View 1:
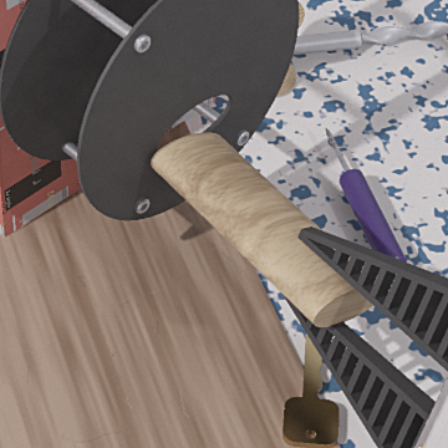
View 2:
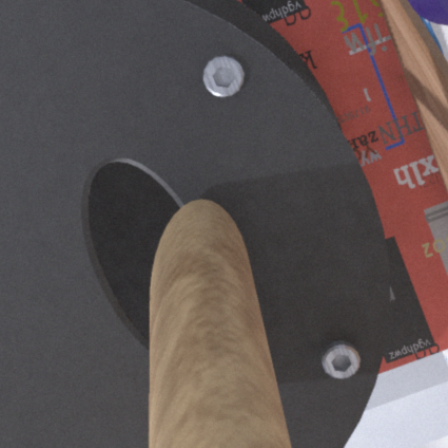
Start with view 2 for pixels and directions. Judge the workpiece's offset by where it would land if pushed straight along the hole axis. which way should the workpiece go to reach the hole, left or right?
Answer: left
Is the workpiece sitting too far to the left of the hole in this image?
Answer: No
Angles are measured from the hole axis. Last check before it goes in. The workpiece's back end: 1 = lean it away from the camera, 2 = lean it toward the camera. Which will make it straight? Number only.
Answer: 2
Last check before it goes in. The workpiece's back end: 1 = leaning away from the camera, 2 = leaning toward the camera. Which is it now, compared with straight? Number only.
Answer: 1
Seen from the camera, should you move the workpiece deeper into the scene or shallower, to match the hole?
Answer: Shallower
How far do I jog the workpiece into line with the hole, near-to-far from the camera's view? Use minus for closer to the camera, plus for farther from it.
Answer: -4.3 mm
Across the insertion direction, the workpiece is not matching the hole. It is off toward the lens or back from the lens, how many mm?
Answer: Back from the lens, 4.3 mm.
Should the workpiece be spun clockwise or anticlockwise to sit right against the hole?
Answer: anticlockwise
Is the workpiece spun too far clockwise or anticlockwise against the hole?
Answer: clockwise
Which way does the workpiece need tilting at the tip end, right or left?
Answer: Right
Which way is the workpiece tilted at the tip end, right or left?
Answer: Left
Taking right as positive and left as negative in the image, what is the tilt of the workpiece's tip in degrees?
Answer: -5°
